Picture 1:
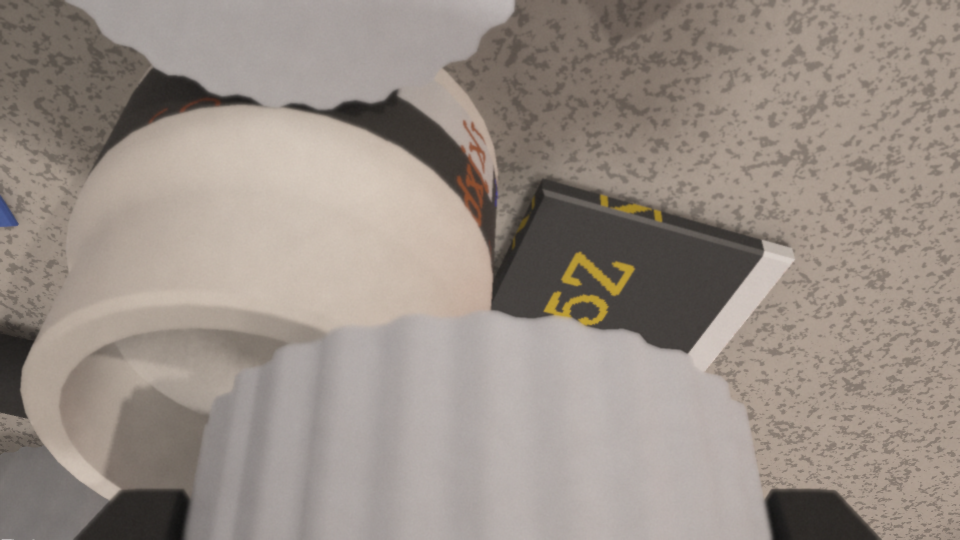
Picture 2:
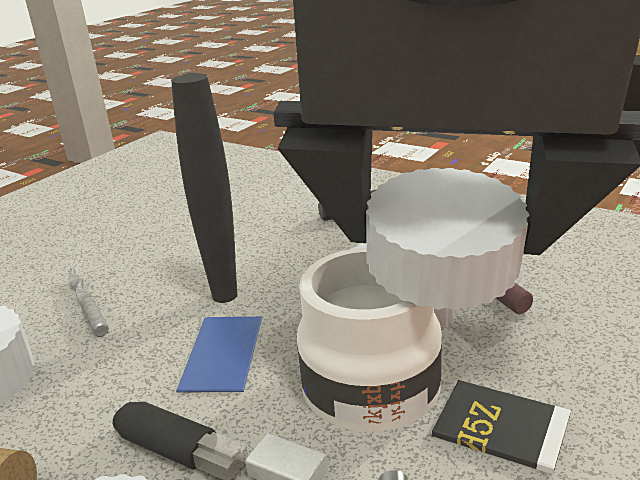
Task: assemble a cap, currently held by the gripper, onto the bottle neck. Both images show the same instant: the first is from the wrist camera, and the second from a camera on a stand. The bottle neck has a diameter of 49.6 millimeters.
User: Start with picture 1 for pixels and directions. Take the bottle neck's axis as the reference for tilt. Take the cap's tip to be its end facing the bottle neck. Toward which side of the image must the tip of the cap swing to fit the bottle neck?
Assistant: Right

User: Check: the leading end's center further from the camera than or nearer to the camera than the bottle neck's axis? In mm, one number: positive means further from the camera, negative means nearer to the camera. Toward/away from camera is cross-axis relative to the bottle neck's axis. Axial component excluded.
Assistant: -12

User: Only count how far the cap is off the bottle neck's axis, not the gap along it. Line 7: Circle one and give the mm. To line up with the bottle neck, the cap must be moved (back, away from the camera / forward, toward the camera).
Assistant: Back, away from the camera, 12 mm

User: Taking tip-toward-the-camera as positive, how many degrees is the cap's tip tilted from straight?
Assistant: 7.7 degrees

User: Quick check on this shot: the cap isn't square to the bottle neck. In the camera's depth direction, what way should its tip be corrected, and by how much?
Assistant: Away from the camera, 7.7°
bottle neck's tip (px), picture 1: [242, 444]
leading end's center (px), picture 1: [477, 458]
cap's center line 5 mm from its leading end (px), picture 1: [477, 504]
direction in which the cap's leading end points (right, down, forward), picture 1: [0.00, -0.80, 0.59]
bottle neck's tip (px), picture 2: [366, 278]
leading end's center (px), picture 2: [442, 258]
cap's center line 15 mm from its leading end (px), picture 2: [444, 225]
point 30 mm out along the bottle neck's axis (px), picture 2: [362, 205]
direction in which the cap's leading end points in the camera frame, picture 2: [0.06, 0.80, 0.59]
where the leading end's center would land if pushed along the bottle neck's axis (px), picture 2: [441, 271]
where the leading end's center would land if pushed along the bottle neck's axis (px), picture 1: [480, 416]

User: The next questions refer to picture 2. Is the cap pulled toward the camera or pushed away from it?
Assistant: pushed

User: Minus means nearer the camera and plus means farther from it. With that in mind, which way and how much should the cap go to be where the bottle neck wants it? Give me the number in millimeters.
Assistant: -5 mm

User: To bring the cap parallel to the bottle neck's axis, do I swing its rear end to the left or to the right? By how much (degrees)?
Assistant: 2.1 degrees left

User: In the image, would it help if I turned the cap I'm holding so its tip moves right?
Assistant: Yes
